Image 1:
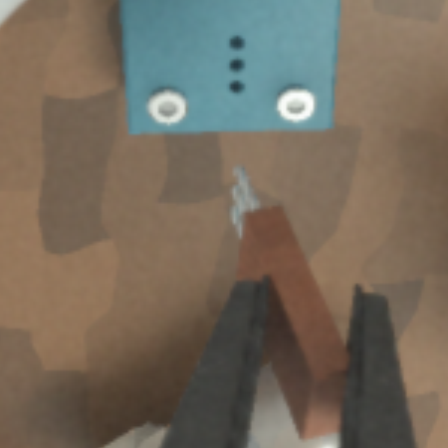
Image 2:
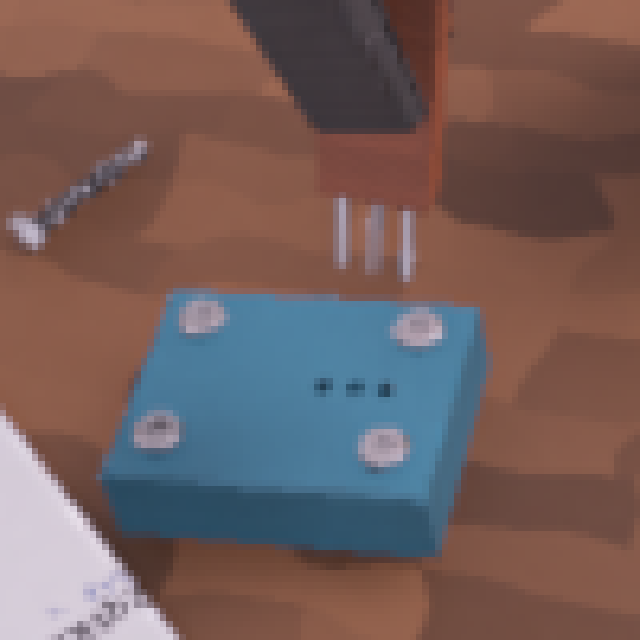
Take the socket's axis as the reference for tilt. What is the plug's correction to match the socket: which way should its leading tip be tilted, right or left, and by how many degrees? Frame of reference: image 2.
Right, 13 degrees
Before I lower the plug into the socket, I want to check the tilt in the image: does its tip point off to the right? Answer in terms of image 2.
No
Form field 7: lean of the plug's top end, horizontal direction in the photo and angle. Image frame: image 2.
Right, 13°
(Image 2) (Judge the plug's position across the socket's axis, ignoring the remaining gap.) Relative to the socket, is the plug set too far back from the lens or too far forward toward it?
Too far forward toward the lens, 3.2 mm.
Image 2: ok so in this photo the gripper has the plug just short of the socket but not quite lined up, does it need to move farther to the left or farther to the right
farther to the left
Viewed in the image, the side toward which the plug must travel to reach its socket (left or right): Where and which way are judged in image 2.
Left
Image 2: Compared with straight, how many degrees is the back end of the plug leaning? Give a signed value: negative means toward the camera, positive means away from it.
+10°
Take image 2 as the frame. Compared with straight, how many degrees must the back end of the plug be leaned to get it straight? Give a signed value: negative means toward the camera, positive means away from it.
-10°
